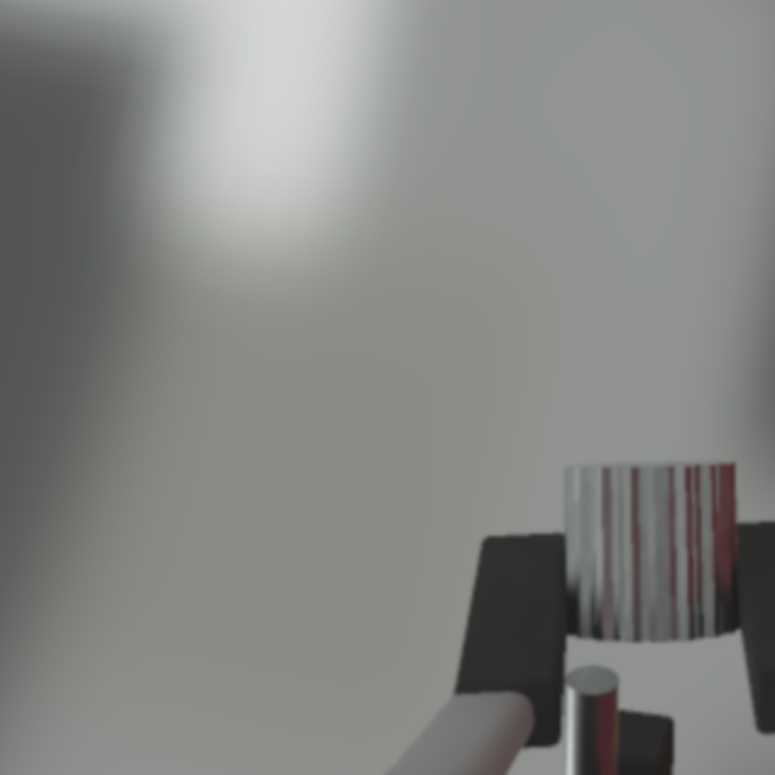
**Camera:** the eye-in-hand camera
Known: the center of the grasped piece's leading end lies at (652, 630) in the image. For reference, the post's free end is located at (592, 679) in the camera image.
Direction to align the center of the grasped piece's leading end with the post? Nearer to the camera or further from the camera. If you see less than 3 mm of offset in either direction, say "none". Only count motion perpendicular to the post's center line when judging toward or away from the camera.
none

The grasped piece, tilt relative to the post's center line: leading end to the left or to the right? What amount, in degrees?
right, 2°

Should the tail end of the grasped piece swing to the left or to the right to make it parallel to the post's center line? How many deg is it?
right, 2°

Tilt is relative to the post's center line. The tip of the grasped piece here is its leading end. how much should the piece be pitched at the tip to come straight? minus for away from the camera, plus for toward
-21°

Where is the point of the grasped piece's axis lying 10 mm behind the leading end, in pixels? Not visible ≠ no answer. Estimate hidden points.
(650, 529)

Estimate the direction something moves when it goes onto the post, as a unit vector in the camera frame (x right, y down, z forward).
[-0.02, 0.98, 0.19]

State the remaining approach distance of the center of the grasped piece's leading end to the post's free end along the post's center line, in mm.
5.3 mm

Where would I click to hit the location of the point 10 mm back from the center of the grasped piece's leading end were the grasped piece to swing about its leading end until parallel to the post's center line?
(654, 538)

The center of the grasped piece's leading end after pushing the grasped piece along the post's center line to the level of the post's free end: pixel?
(651, 678)
